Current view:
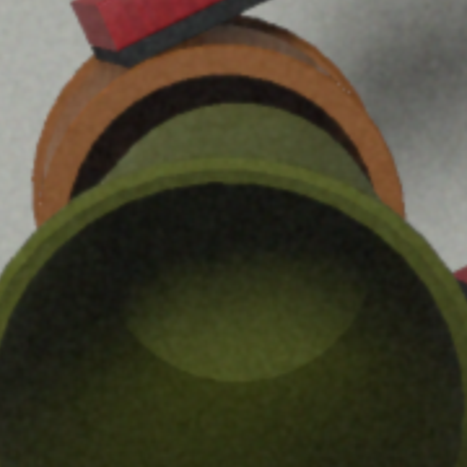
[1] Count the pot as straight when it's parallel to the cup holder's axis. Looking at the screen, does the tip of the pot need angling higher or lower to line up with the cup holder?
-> Lower
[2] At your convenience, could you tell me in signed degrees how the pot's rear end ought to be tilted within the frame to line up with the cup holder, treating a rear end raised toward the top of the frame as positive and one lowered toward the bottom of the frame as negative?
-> +2°
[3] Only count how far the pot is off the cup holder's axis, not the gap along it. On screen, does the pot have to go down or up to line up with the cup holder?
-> Up
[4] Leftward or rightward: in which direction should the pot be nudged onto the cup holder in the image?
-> Leftward
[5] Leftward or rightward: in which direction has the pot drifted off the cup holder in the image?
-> Rightward
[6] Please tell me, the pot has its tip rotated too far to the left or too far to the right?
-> Too far to the right.
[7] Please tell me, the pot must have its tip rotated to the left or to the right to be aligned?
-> To the left.
